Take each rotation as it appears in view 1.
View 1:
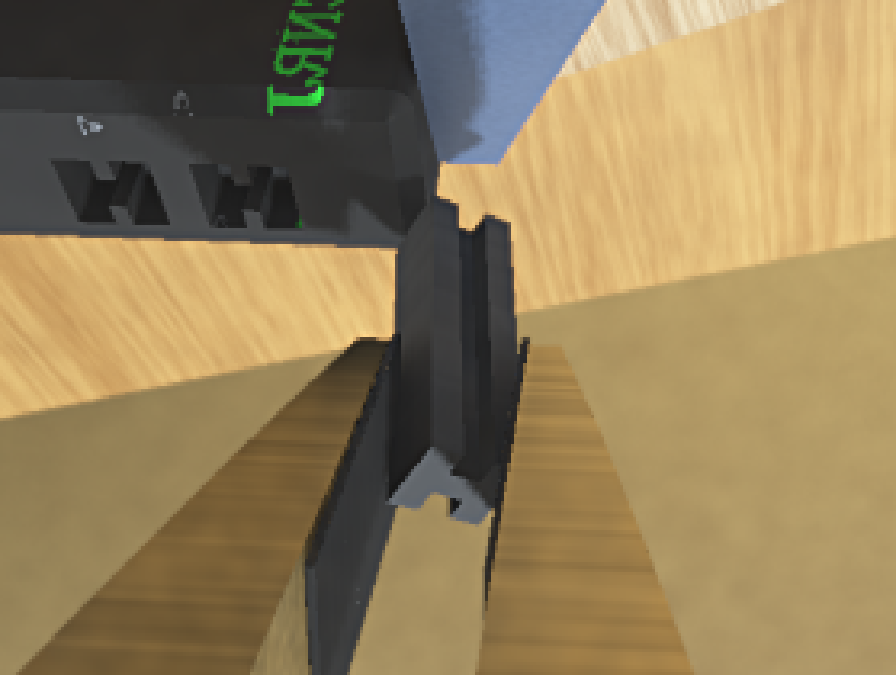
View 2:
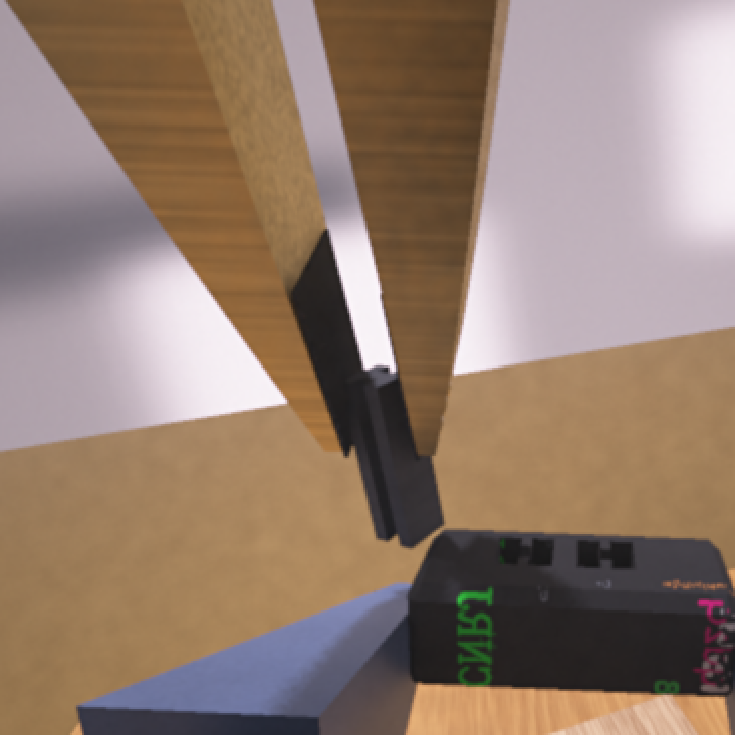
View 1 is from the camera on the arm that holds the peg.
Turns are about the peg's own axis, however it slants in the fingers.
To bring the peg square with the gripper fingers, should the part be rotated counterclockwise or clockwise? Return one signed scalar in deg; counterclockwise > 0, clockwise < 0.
30
